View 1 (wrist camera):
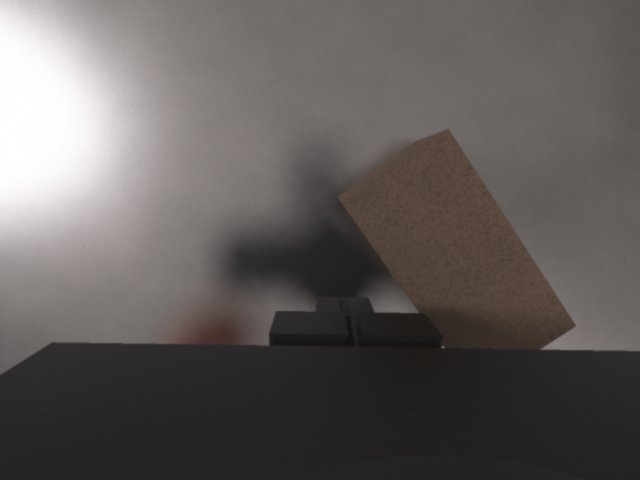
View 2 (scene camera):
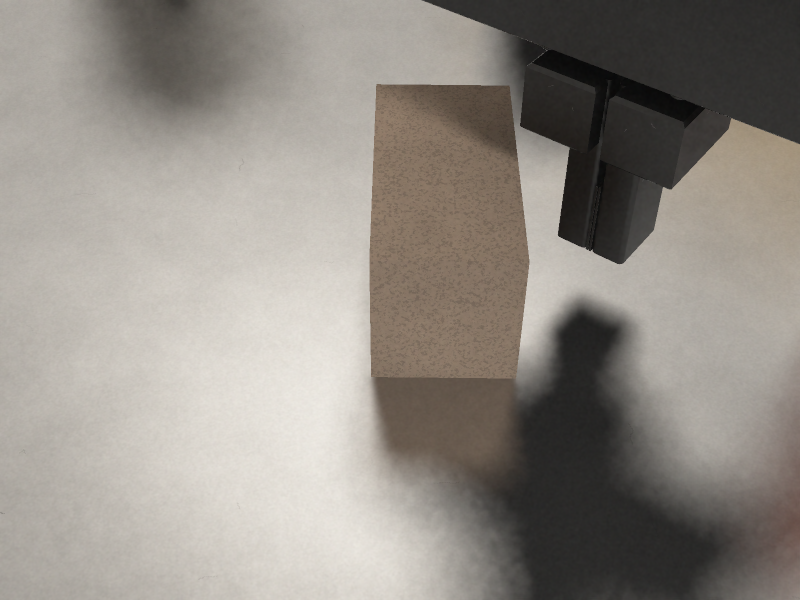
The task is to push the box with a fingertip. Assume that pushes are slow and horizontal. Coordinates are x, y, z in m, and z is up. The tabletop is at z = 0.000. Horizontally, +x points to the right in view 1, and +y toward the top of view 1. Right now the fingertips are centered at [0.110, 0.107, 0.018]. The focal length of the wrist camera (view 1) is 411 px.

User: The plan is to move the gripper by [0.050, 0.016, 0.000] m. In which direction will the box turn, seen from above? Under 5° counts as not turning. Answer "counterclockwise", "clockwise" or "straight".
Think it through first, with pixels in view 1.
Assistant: The push goes from [341, 321] to [479, 279].
In view 1, it goes mostly right.
The center of mass is at [443, 254].
The push's line passes below the center of mass.
Pushing right, below the center of mass, turns it counterclockwise.
Answer: counterclockwise

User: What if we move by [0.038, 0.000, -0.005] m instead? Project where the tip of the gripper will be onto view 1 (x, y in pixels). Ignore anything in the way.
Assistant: [439, 317]
